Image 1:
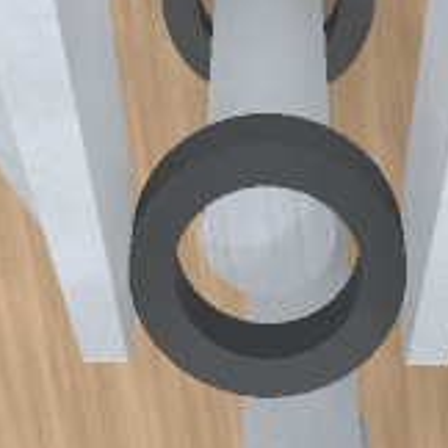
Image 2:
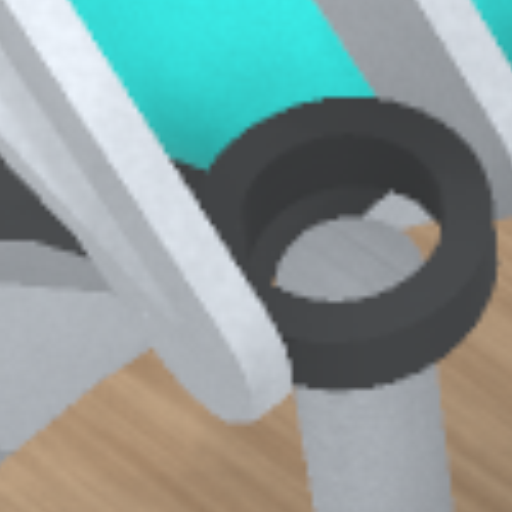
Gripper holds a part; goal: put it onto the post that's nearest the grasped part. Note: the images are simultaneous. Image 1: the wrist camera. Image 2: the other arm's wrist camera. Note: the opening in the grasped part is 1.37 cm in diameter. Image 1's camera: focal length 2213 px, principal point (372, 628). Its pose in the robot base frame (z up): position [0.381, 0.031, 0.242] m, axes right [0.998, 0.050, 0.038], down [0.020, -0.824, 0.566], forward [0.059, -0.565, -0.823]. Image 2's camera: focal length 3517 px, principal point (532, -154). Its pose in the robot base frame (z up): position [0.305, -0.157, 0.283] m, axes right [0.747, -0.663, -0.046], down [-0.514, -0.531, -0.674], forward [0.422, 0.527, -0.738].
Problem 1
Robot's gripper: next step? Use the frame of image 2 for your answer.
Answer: It's lined up and straight, so push it straight on.
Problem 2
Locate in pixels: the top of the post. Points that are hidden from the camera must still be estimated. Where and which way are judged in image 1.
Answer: (268, 234)
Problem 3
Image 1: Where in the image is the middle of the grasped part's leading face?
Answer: (268, 240)
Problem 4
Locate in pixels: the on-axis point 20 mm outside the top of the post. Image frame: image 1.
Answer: (267, 358)
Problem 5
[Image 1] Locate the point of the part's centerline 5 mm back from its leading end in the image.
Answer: (267, 269)
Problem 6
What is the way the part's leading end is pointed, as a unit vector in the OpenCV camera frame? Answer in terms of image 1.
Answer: [-0.04, -0.57, 0.82]
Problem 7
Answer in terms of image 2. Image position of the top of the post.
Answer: (350, 277)
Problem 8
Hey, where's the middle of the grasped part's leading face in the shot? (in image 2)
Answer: (349, 267)
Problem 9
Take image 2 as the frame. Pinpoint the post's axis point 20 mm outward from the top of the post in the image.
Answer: (324, 94)
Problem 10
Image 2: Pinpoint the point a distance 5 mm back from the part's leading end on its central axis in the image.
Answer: (342, 223)
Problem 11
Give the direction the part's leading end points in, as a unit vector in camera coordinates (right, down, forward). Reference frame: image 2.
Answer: [0.05, 0.67, 0.74]
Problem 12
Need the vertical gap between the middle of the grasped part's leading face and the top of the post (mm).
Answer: 1 mm
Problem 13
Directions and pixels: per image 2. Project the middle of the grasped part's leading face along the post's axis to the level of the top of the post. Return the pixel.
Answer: (350, 277)
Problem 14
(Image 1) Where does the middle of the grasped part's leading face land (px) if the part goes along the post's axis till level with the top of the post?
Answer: (268, 234)
